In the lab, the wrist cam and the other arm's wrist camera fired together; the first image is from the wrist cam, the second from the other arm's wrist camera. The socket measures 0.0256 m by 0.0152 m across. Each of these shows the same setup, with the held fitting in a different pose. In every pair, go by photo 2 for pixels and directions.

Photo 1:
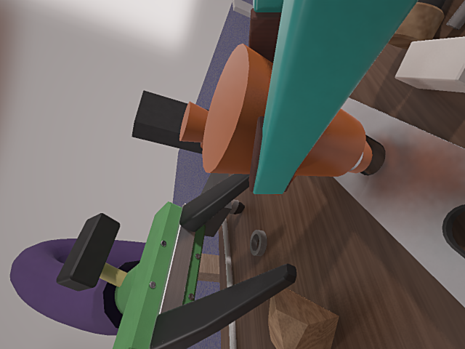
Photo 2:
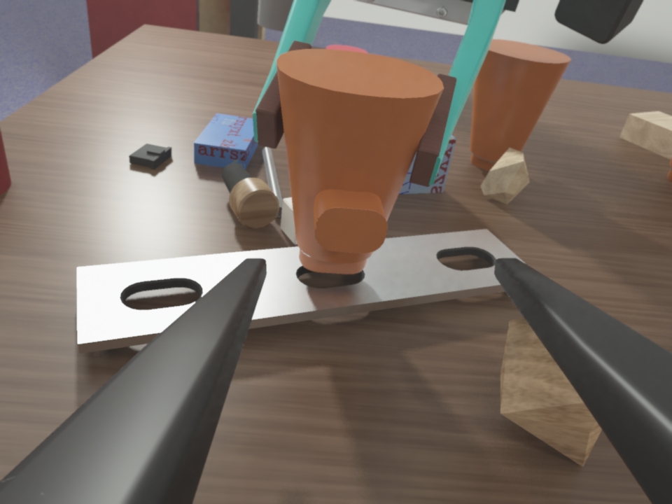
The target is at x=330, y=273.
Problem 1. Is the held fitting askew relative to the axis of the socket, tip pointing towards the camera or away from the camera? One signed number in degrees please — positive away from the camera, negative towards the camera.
0
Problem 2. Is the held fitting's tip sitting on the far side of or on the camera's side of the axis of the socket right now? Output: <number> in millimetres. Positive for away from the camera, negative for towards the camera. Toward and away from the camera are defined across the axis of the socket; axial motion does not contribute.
0
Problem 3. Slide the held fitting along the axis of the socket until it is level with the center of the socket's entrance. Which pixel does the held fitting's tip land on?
x=330, y=273

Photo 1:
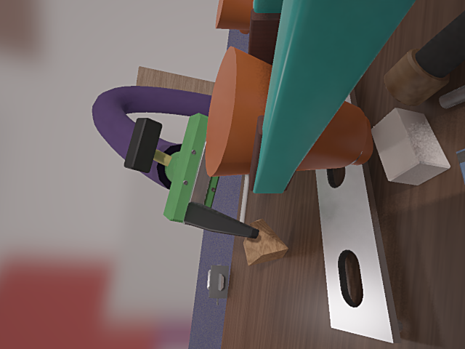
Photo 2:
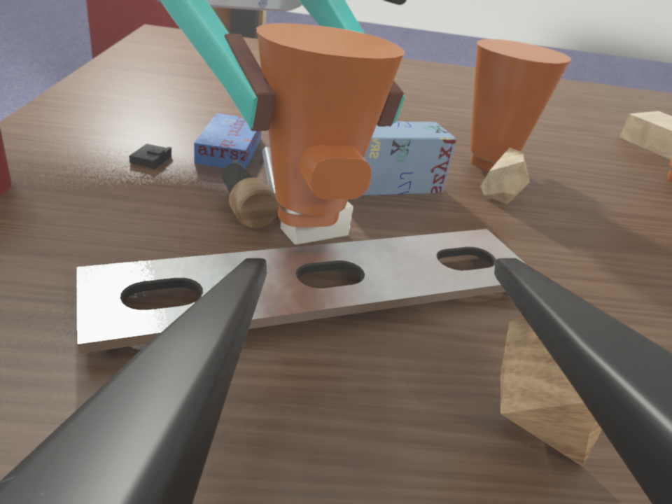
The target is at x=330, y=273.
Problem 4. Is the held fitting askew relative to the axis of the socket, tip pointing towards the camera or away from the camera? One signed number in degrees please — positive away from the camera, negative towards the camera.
-1
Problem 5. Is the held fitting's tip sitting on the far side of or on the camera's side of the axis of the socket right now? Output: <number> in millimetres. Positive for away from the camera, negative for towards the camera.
28
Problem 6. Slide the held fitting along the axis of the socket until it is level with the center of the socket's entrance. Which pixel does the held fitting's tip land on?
x=306, y=233

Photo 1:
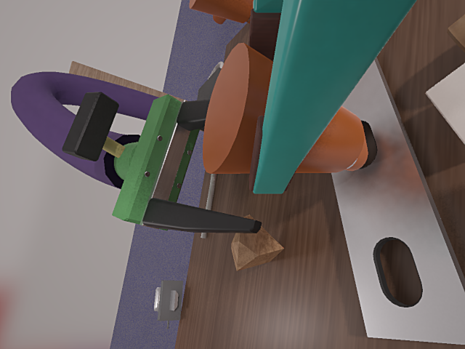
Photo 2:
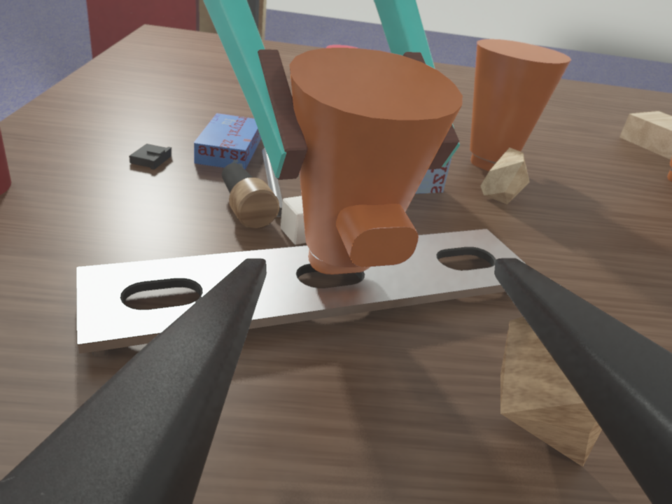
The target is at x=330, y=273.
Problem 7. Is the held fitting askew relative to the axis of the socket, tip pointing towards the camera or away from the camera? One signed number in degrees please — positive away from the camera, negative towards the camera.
7
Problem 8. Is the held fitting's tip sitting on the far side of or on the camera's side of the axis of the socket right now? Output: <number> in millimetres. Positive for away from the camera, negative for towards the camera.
2
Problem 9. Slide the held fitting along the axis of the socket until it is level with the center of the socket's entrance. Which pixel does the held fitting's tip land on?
x=338, y=272
